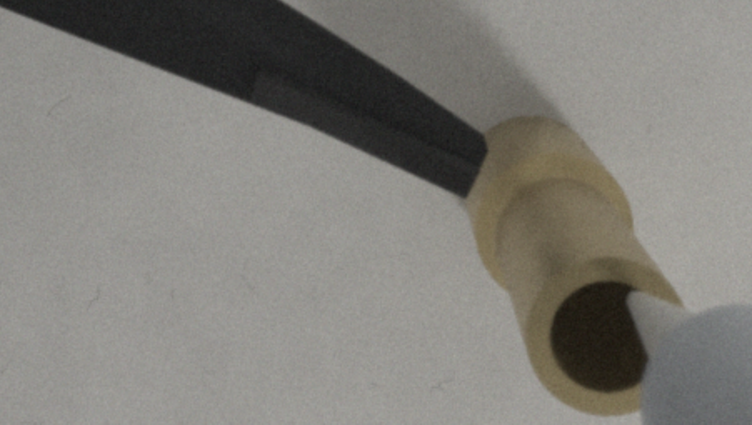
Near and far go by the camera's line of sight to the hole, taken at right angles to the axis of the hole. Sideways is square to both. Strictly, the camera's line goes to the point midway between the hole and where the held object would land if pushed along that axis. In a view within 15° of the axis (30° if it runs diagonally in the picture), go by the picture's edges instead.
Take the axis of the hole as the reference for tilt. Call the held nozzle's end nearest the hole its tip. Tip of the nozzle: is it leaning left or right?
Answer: Left.
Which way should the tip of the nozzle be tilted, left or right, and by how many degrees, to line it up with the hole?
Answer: Right, 3.0 degrees
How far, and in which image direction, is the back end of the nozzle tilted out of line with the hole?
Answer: 3.0° to the right
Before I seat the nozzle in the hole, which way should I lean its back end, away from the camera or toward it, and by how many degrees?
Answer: Away from the camera, by 4.6 degrees.
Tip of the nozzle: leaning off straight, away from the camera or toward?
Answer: Away
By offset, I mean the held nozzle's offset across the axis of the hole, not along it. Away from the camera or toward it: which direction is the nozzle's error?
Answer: Toward the camera.
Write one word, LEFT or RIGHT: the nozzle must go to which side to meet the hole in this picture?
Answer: LEFT
